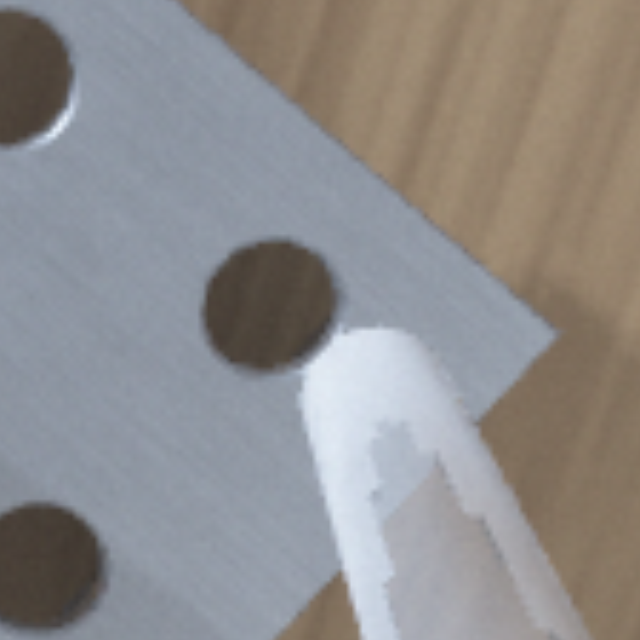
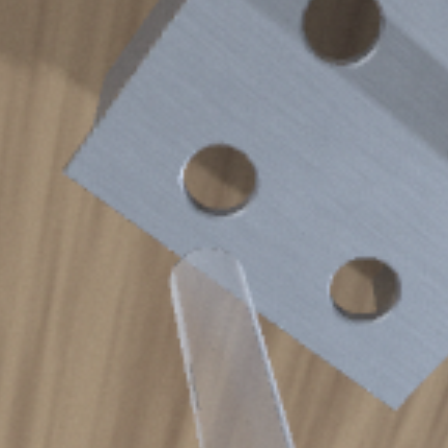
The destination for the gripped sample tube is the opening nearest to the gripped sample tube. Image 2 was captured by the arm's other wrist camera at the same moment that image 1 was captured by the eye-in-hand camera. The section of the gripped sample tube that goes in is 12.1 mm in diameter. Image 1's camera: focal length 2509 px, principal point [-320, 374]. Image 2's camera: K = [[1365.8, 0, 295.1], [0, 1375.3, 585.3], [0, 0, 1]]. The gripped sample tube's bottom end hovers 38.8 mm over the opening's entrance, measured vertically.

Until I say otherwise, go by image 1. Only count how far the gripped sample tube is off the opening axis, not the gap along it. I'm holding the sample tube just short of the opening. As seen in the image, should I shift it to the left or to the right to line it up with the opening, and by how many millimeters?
To the left, 1.3 mm
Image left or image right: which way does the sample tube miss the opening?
Image right
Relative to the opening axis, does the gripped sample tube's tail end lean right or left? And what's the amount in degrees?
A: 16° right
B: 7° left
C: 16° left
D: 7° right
B
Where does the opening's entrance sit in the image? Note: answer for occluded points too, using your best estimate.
[273, 309]
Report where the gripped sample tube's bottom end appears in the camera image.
[374, 396]
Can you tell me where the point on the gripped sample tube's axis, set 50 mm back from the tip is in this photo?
[445, 573]
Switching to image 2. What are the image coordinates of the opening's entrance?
[219, 182]
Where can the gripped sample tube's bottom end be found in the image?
[207, 279]
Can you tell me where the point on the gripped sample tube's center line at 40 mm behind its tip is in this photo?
[237, 408]
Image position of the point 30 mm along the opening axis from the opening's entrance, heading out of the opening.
[216, 254]
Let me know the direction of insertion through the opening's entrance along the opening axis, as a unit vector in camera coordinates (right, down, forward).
[-0.03, -0.62, 0.78]
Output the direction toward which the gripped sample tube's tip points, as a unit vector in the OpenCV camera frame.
[-0.15, -0.61, 0.78]
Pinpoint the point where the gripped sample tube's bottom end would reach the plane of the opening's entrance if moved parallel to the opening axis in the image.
[212, 183]
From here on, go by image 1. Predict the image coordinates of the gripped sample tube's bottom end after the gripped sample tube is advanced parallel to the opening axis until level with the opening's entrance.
[286, 307]
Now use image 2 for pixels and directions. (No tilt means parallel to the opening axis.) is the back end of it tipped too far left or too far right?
right
